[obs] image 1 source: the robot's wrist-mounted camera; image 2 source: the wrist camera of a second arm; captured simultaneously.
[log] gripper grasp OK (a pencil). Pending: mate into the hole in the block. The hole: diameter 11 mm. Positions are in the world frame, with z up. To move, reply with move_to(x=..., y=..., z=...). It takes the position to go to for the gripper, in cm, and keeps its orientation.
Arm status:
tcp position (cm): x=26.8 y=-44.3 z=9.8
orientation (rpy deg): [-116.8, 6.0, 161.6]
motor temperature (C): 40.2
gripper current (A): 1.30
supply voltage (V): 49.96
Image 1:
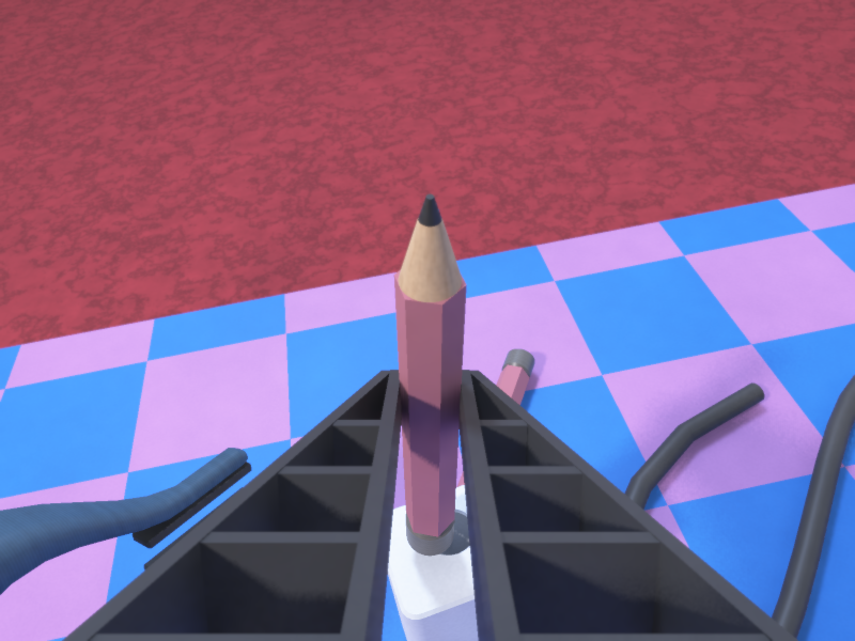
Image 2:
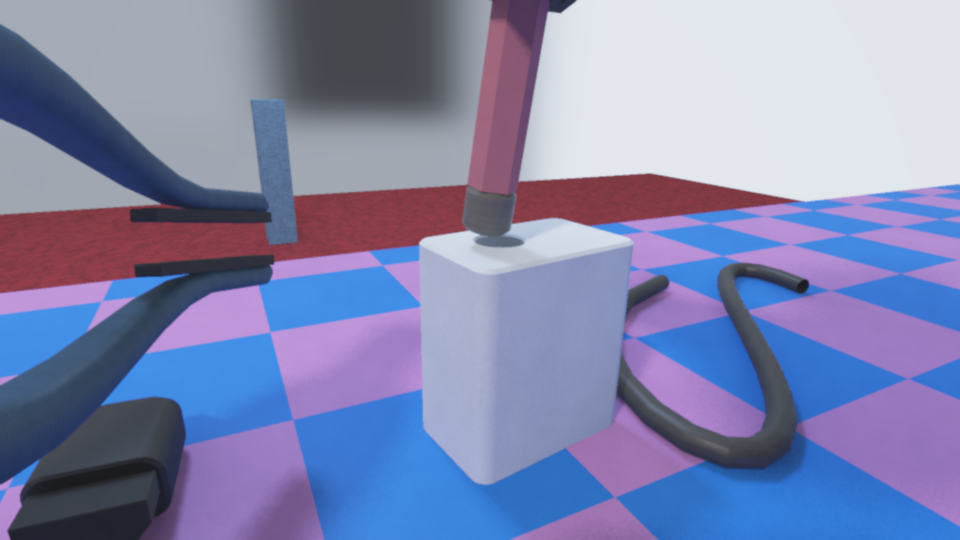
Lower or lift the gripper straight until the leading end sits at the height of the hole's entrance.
move_to(x=26.8, y=-44.3, z=9.5)
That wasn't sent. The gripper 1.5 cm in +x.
move_to(x=28.3, y=-44.3, z=9.8)
